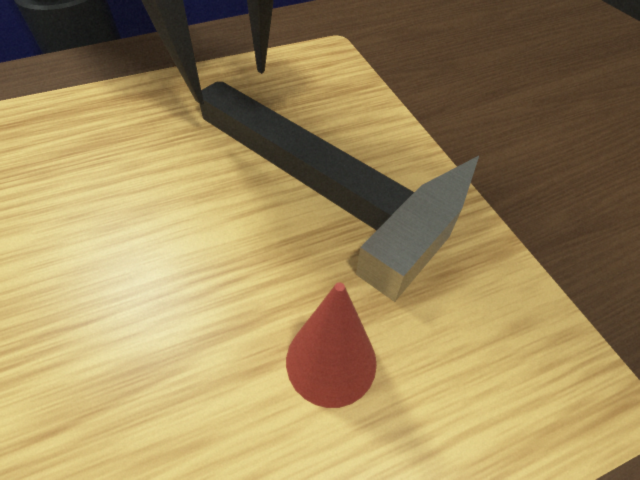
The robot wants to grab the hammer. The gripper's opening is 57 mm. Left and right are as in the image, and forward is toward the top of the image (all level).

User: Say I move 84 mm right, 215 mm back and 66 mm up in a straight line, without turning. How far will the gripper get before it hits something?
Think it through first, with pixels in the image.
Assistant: Path of the gripper's tip: [231, 87] to [366, 280]
Height above the table: 36 mm to 103 mm
Nothing is in the way.
Answer: All the way
